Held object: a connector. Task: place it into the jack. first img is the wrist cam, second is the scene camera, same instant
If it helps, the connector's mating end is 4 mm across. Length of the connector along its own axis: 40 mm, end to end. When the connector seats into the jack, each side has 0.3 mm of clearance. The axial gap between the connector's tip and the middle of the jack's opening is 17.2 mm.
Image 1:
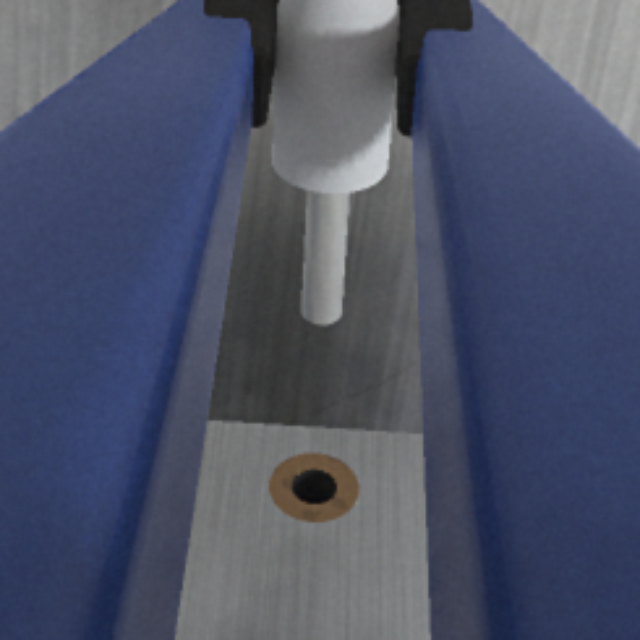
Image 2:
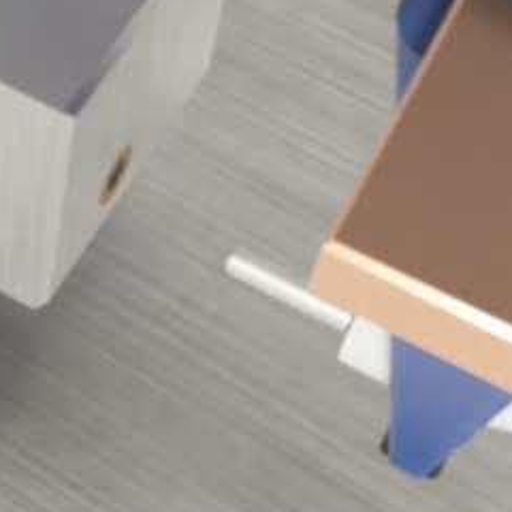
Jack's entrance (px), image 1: (314, 486)
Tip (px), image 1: (321, 316)
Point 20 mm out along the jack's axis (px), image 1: (324, 328)
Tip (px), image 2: (228, 256)
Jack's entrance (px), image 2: (115, 175)
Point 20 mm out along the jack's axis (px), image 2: (253, 244)
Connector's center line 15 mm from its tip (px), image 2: (334, 309)
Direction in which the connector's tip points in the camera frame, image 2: [-0.86, -0.39, 0.34]
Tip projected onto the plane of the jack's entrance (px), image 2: (112, 197)
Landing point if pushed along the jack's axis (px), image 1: (313, 448)

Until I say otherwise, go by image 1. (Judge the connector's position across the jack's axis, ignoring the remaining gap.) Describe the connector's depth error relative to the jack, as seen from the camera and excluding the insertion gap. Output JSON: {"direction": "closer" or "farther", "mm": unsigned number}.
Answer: {"direction": "farther", "mm": 5.3}

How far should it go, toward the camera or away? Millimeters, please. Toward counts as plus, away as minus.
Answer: +5.3 mm

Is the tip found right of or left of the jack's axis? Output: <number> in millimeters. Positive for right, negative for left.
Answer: -0.4
